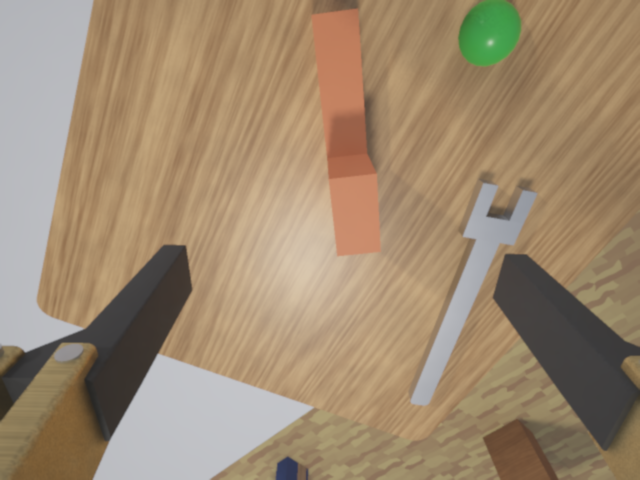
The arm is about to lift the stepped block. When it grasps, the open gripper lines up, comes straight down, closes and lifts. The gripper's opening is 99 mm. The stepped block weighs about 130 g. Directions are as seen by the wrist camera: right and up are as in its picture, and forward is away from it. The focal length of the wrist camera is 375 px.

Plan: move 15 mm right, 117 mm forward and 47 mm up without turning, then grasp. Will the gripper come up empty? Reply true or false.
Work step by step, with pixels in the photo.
Open fingertips: (277, 180) and (433, 185)
Their height above the table: 60 mm
Way in: clear.
The fingers overlap it by 6 mm from their tips.
Width at the pads: 31 mm
Once gripped, the pads press on it about 5° from head-on.
Weight: about 130 g
Center of mass: (348, 169), 2 mm horizontally from the middle of where it's gripped
The pads can hold that.
Answer: false

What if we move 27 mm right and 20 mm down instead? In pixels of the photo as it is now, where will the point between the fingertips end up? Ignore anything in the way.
(427, 335)

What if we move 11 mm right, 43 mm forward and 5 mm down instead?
(364, 276)

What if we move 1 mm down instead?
(344, 274)

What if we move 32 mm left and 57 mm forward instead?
(268, 262)
